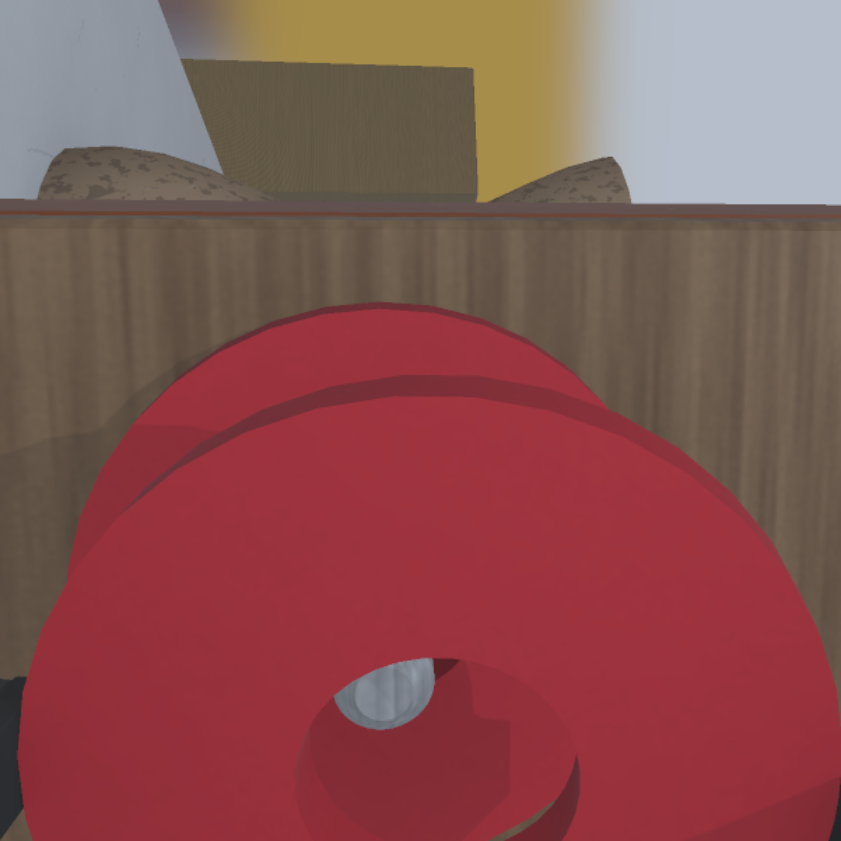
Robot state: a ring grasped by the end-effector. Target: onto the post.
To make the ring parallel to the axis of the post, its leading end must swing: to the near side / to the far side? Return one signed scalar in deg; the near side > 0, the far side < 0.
-4
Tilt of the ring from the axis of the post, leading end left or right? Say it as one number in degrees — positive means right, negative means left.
+8
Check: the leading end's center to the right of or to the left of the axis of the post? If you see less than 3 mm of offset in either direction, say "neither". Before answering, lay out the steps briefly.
Leading end at [444, 739], post at [383, 694]
Gap along the axis ≈ 6.1 mm
Pushed straight on, it lands at [439, 691]
Its miss has a component of 55.9 px right
Scale that way ≈ 15.16 px/mm
Offset = 55.9 / 15.16 = 3.7 mm
Answer: right
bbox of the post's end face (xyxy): [354, 667, 412, 720]
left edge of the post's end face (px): [354, 697]
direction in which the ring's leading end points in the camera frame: [-0.04, -0.25, 0.97]
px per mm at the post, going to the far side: 13.8
